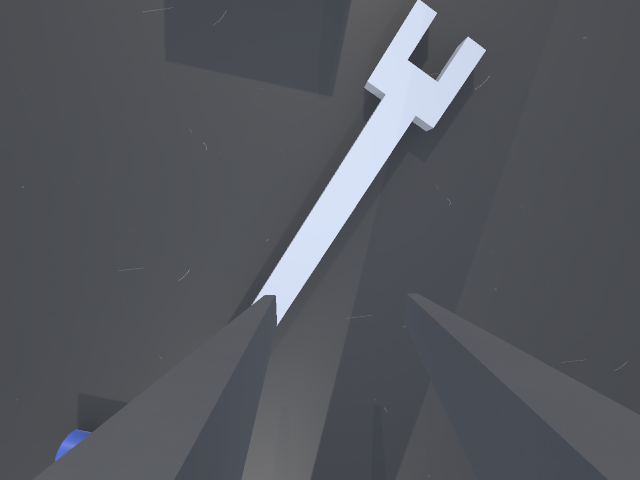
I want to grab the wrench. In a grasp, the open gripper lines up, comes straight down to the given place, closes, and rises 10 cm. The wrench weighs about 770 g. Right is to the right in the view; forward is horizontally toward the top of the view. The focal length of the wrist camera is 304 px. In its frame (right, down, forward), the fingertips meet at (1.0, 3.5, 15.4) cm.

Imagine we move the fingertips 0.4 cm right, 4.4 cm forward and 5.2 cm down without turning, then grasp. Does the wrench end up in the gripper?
No
